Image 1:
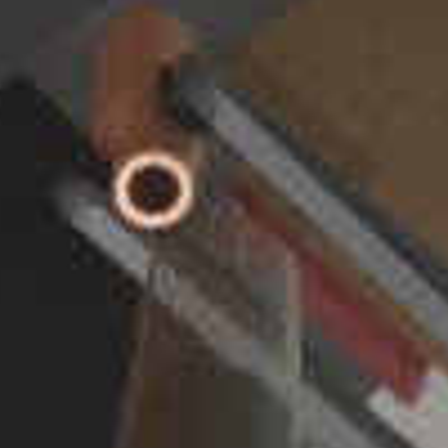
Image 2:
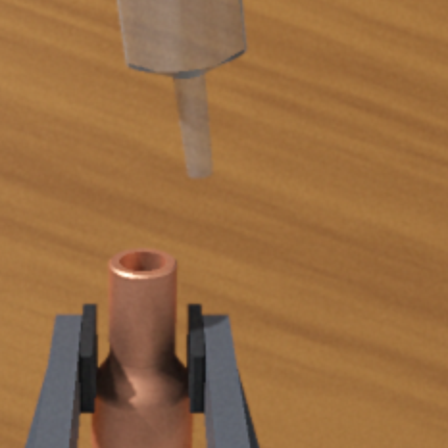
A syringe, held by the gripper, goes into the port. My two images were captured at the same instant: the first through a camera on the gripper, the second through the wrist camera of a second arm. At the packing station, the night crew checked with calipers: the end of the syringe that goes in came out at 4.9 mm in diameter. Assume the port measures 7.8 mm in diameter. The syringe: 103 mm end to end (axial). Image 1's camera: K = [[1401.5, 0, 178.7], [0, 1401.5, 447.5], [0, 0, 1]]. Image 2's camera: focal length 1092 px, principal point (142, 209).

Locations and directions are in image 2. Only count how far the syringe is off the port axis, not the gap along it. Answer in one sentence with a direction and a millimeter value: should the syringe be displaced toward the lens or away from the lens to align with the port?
It should be displaced 4.2 mm away from the lens.
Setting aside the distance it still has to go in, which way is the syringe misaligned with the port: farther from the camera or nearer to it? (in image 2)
Nearer
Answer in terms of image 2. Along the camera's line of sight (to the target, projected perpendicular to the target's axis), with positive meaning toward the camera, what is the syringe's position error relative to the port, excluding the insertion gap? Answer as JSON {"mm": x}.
{"mm": 4.2}
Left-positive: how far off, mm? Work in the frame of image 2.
-9.1 mm
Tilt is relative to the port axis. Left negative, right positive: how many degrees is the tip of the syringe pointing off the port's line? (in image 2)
8°
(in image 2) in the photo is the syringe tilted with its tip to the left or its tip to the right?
right
